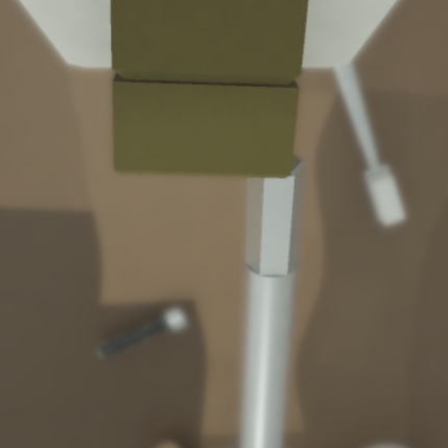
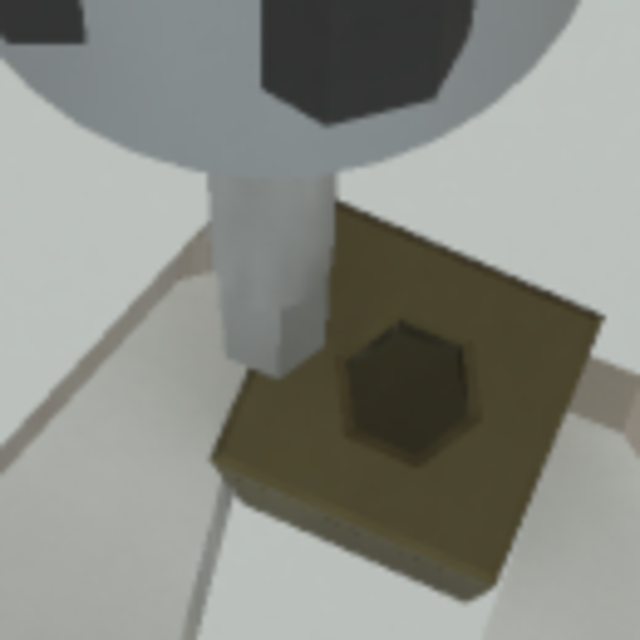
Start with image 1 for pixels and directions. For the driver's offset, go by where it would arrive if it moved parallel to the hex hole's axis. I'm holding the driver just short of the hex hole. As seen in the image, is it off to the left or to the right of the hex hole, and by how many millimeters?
To the right, 6.0 mm

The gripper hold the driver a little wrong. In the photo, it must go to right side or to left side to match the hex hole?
Left side

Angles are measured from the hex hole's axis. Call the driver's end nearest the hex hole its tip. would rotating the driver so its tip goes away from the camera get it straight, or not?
yes

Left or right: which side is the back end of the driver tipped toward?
Right
